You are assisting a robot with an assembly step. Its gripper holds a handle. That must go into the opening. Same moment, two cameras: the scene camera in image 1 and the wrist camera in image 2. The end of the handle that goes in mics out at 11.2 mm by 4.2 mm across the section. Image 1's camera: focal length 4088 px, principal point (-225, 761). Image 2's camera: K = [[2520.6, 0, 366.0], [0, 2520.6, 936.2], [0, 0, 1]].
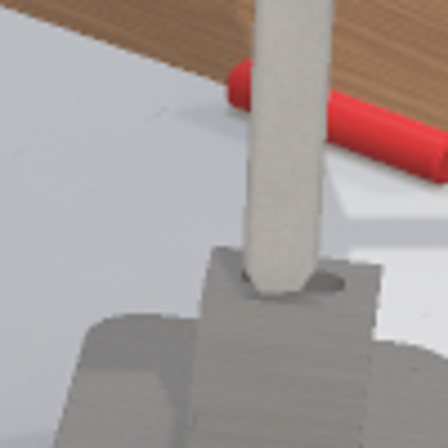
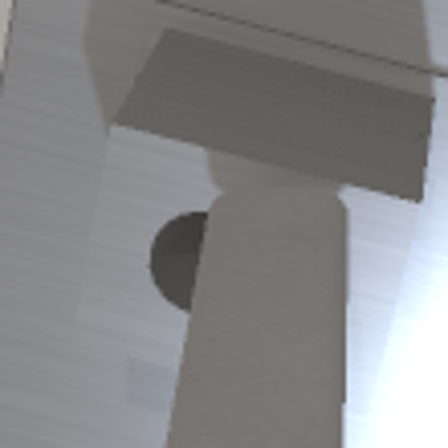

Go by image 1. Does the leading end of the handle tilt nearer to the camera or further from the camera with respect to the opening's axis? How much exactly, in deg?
0°

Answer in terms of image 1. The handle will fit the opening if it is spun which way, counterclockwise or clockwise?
clockwise

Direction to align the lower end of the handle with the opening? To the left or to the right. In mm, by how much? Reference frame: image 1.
Right, 2 mm

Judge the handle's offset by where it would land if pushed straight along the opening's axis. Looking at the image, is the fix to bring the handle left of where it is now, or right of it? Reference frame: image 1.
The fix is to bring it right.

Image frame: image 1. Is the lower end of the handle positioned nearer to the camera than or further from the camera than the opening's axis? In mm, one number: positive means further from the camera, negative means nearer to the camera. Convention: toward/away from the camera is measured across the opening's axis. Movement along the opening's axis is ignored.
-7

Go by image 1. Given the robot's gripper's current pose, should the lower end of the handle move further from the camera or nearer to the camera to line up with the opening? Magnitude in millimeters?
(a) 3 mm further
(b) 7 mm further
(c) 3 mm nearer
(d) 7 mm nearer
b

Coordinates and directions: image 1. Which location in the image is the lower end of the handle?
(279, 289)

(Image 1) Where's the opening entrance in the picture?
(293, 279)

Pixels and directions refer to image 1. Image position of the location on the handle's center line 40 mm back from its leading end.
(293, 30)

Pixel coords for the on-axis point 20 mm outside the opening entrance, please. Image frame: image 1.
(307, 154)

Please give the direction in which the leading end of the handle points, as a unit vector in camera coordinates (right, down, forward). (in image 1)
[0.01, 0.86, 0.50]

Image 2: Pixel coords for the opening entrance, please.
(243, 274)

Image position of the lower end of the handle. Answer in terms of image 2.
(279, 203)

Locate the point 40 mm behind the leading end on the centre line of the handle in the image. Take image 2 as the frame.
(262, 373)

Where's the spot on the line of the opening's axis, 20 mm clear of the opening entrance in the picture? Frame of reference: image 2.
(217, 353)

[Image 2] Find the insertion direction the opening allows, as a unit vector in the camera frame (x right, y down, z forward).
[0.05, -0.52, 0.85]

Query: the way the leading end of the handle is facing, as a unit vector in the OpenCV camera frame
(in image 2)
[0.00, -0.53, 0.85]

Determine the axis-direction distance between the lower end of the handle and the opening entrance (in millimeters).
1 mm

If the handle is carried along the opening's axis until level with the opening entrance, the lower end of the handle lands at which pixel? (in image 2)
(281, 199)

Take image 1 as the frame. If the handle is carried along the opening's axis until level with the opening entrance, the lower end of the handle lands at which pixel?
(278, 296)

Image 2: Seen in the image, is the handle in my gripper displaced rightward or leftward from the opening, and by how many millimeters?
Rightward, 1 mm

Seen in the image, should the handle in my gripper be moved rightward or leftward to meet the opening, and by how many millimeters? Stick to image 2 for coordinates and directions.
Leftward, 1 mm
